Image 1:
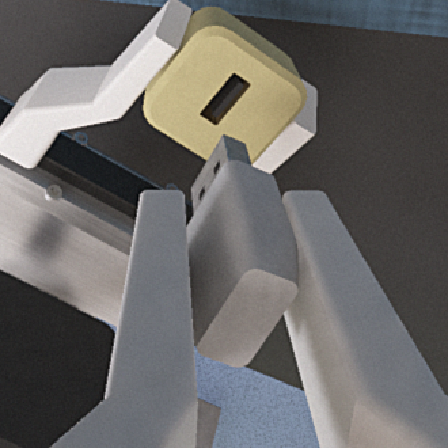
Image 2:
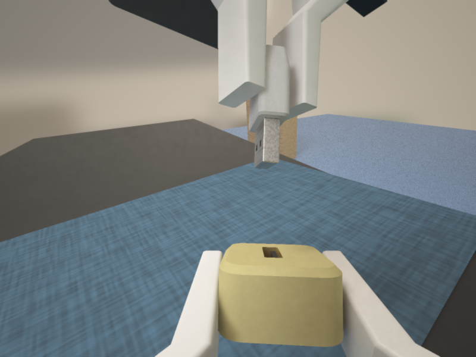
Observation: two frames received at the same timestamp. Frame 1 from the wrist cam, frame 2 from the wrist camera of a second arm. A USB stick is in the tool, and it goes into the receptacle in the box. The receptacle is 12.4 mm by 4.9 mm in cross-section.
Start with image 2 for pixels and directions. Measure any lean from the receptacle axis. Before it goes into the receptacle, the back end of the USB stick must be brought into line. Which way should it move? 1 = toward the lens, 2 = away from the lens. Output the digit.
1

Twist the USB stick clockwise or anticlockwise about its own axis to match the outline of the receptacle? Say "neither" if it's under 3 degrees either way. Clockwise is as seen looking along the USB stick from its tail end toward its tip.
Clockwise

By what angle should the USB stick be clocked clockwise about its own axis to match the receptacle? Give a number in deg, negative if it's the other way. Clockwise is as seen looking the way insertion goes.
10

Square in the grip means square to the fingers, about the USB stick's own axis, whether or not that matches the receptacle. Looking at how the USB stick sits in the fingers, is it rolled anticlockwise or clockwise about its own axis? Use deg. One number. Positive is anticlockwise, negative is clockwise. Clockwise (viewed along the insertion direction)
-25

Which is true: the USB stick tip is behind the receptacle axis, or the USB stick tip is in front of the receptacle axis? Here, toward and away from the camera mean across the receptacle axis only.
In front

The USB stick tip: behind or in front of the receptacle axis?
In front
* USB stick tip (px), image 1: (218, 166)
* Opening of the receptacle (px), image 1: (224, 99)
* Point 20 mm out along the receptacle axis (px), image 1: (233, 149)
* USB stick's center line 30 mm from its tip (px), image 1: (244, 306)
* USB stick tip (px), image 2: (265, 165)
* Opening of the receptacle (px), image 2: (271, 251)
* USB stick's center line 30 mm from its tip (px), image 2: (268, 66)
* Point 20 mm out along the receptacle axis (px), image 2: (272, 182)
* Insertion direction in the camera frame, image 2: [-0.02, 1.00, -0.07]
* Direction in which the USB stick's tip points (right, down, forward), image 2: [-0.04, 0.99, -0.11]
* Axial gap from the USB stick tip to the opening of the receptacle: 25 mm
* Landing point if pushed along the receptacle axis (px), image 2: (264, 253)
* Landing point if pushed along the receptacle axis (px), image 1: (210, 101)
